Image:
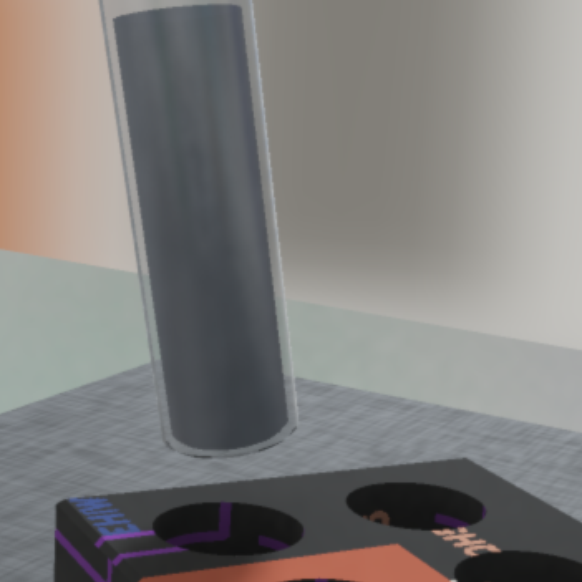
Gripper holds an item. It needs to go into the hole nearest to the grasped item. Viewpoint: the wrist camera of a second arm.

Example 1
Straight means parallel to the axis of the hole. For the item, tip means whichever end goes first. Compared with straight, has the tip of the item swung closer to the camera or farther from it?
farther
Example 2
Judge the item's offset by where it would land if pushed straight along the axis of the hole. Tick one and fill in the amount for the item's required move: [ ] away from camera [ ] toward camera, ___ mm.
Toward camera, 6 mm
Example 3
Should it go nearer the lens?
Yes
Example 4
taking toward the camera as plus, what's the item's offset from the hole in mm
-6 mm
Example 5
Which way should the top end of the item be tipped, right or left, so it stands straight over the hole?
It should be tipped right.
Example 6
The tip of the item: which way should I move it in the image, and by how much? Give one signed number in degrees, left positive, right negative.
9.6°
